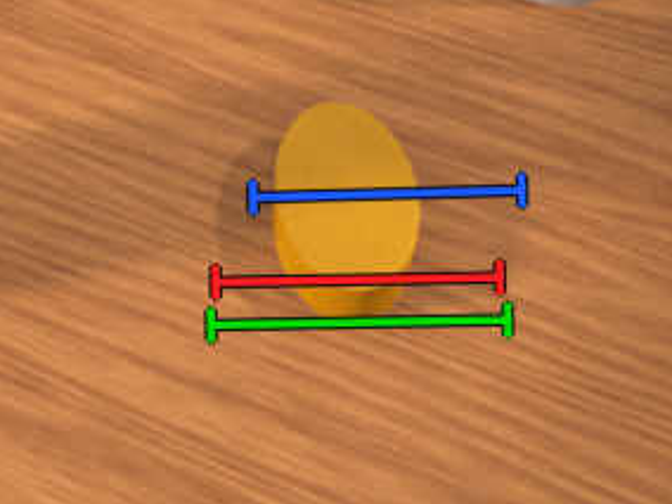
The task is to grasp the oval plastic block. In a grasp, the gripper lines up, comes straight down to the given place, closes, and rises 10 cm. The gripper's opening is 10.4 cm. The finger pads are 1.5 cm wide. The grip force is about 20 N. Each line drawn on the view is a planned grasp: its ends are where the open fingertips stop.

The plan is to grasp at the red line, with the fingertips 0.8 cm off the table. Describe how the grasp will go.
It's held firmly, and lifts cleanly.
